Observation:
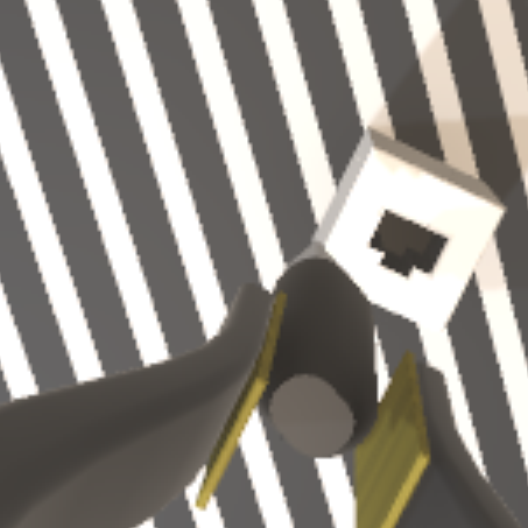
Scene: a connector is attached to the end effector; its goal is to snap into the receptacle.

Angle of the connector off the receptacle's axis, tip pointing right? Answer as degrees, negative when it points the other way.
2
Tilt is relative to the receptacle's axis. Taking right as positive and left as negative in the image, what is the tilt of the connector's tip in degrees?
2°
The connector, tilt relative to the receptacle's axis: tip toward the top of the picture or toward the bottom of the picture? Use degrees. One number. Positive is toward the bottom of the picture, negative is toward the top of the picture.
1
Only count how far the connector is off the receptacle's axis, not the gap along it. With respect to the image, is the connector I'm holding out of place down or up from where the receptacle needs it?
down
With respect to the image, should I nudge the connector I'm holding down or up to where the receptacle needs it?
up
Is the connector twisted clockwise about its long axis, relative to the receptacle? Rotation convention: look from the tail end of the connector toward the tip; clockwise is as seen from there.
Yes
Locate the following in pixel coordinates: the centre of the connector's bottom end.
[325, 280]
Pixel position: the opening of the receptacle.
[408, 242]
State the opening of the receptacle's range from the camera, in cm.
19.2 cm
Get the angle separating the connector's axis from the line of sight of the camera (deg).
15
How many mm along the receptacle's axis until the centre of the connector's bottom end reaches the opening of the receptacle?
Hard to tell from nearly end-on: probably 1 to 21 mm. A look from the side would settle it.
